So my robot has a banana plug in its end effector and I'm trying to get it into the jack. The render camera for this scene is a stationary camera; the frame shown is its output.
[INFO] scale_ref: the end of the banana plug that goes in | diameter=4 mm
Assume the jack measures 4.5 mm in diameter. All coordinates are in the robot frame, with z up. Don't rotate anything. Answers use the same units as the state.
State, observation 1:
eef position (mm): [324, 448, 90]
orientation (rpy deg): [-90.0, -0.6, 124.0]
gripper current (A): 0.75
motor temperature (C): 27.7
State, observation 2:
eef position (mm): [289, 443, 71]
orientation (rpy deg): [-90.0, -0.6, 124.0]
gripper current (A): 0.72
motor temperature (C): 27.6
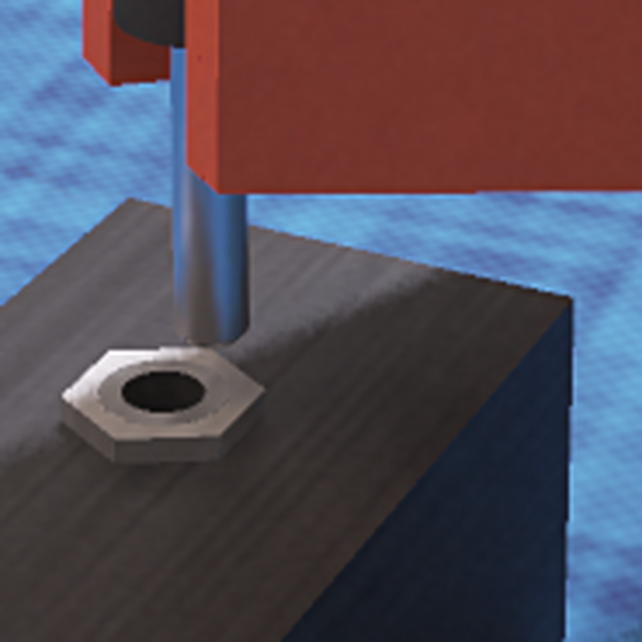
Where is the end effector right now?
[289, 443, 71]
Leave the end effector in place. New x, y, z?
[289, 443, 71]
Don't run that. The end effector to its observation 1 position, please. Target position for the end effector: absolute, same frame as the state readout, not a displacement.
[324, 448, 90]
